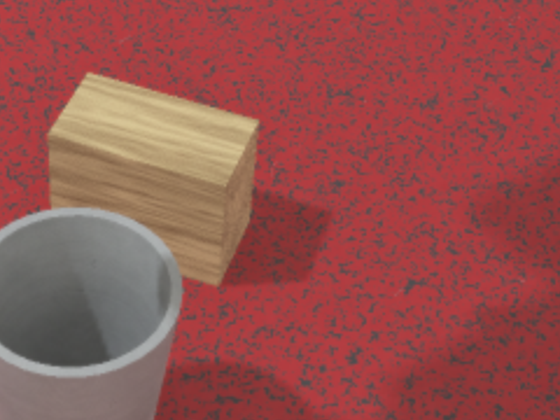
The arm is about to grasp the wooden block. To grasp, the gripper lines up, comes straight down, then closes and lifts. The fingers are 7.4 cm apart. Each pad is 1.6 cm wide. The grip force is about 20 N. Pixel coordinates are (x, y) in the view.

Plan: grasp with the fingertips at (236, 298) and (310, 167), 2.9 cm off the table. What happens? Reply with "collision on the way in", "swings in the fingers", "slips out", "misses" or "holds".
misses
